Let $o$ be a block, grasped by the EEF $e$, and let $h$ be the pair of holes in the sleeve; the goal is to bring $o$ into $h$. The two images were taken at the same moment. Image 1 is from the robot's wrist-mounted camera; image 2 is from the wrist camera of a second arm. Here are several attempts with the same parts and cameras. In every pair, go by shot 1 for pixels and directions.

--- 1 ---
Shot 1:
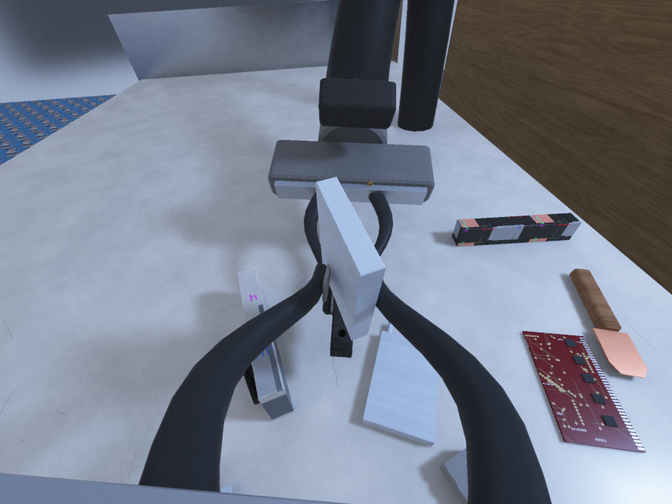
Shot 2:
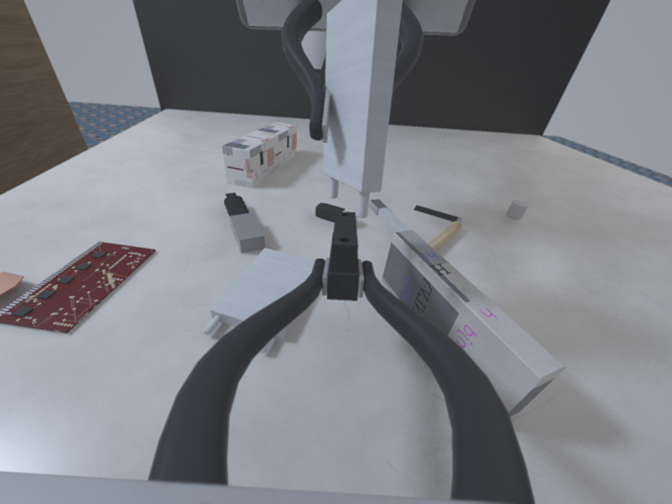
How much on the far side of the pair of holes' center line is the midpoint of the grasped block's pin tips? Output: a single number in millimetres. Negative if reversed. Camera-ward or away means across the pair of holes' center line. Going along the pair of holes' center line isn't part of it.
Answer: -5.0
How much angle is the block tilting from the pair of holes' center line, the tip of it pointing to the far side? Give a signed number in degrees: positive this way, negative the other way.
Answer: +1
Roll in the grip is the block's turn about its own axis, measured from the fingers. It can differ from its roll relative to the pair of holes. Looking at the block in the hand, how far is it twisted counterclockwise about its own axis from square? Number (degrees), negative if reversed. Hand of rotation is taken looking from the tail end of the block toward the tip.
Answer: +24
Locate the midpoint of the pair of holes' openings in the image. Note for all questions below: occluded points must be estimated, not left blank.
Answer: (343, 306)
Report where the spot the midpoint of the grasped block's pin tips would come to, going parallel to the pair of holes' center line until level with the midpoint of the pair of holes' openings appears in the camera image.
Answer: (342, 313)

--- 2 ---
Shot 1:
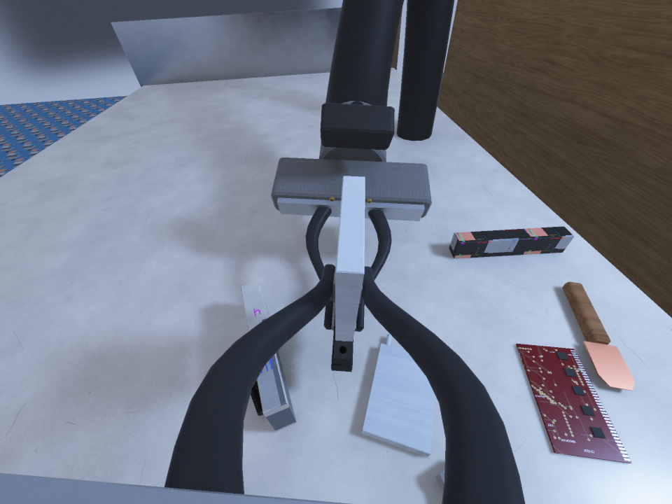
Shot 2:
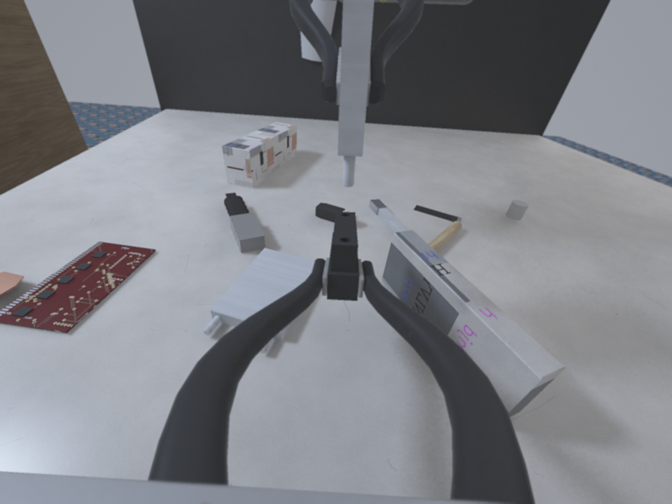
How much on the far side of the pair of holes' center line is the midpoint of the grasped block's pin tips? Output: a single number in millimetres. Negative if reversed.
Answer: 0.0
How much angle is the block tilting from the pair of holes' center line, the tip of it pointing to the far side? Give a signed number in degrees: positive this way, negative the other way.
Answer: 0
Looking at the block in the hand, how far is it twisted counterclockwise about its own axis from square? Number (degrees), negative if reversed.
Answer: 0
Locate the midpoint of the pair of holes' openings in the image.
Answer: (344, 323)
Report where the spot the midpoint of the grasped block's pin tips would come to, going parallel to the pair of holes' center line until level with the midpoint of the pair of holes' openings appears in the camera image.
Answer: (344, 323)

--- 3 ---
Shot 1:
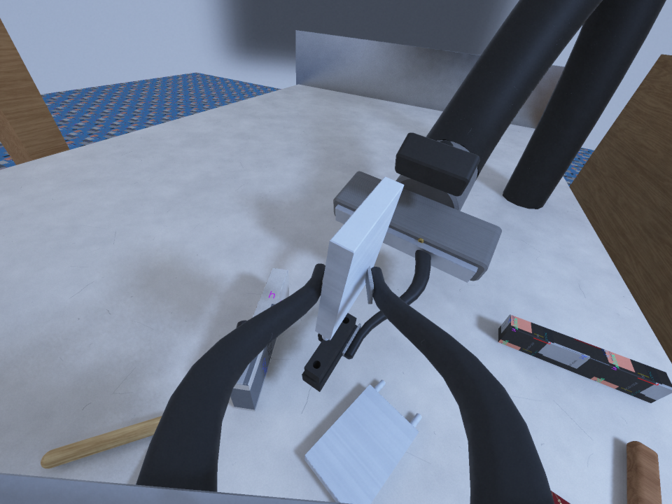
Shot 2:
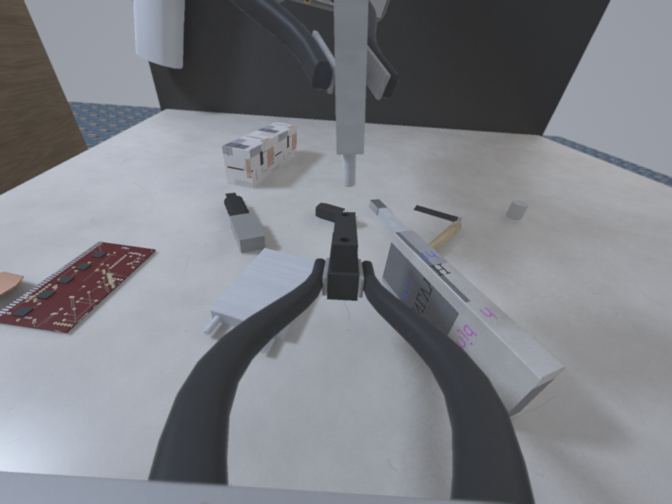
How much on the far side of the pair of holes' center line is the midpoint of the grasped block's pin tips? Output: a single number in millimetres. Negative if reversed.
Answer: +7.3
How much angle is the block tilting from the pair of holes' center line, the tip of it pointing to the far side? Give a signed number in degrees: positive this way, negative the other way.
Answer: -2
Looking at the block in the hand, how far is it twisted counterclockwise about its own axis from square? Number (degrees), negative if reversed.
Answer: -26
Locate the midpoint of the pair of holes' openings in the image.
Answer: (332, 341)
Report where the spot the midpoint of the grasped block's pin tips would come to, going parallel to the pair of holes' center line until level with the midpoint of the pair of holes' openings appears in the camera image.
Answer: (338, 331)
